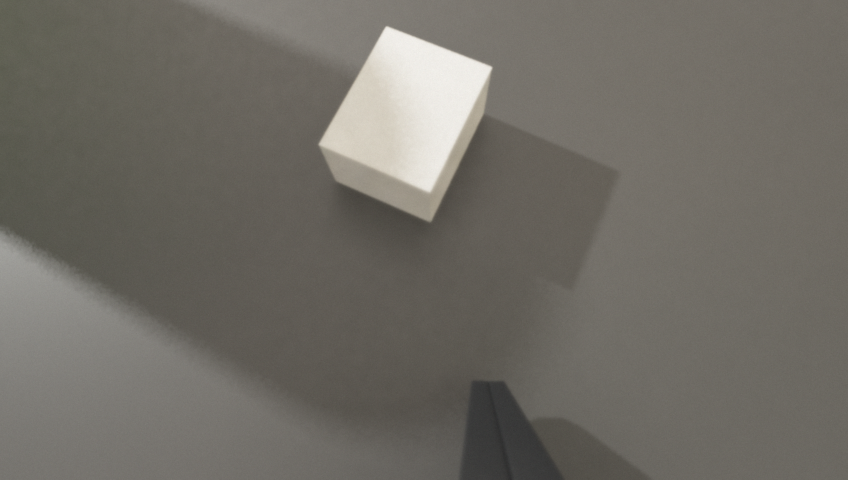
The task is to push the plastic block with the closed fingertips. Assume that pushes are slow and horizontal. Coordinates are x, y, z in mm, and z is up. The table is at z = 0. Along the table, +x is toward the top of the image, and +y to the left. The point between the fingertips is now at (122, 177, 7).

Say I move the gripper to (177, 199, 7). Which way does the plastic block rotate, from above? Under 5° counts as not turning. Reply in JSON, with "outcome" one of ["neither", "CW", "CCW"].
{"outcome": "CW"}
